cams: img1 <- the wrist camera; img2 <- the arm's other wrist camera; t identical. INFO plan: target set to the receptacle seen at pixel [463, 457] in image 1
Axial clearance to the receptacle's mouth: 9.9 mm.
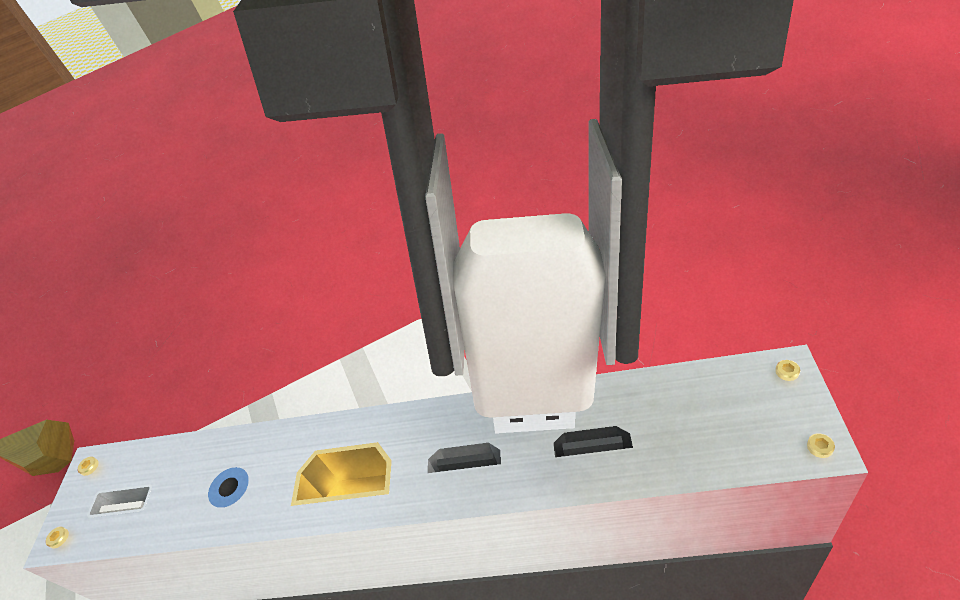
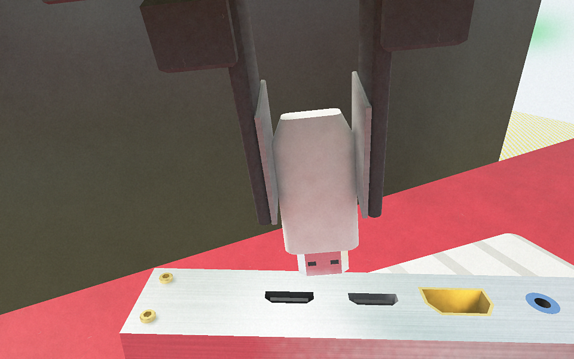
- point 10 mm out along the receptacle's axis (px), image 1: (451, 431)
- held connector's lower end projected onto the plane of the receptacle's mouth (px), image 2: (321, 298)
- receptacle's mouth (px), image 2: (373, 299)
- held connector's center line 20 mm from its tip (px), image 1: (531, 353)
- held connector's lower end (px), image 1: (533, 420)

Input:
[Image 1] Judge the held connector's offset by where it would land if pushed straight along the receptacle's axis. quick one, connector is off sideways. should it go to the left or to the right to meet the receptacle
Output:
to the left

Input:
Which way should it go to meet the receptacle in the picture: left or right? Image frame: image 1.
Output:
Left

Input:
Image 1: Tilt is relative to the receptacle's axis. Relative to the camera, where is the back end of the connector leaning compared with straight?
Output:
Toward the camera

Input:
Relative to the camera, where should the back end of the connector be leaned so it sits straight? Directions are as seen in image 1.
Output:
Away from the camera
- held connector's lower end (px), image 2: (323, 270)

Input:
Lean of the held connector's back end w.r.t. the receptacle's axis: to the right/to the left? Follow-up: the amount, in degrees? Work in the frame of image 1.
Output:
right, 7°
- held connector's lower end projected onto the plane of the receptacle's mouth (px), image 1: (541, 447)
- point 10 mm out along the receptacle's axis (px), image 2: (377, 271)
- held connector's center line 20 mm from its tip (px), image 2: (318, 208)
